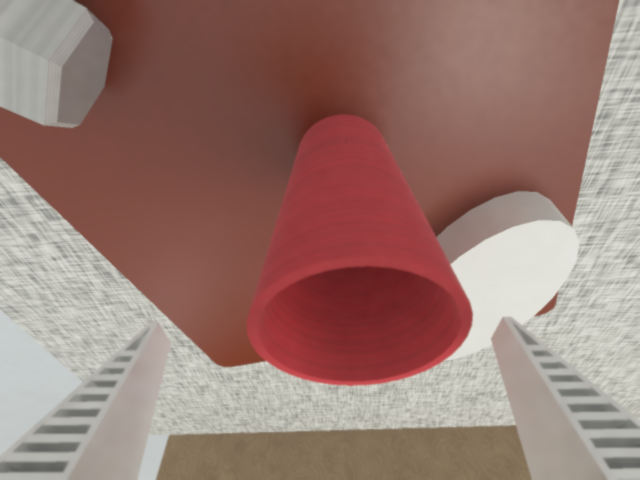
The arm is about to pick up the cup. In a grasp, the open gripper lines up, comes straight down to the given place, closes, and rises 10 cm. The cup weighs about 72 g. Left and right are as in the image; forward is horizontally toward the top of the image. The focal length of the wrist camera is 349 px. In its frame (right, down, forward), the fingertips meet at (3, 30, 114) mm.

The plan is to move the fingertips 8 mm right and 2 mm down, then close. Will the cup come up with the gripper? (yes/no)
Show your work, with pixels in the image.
Open fingertips: (192, 326) and (519, 321)
Their height above the table: 111 mm
Way in: clear.
The fingers overlap it by 4 mm from their tips.
Width at the pads: 70 mm
Once gripped, the pads press on it head-on.
Weight: about 72 g
Center of mass: (347, 220), 2 mm horizontally from the middle of where it's gripped
The pads can hold that.
Answer: yes

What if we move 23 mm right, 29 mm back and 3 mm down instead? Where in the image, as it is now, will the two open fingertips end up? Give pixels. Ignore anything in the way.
(247, 368) and (526, 365)

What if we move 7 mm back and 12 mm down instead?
(181, 315) and (477, 310)

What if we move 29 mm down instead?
(189, 268) and (468, 262)

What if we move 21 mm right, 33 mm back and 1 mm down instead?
(243, 376) and (519, 373)
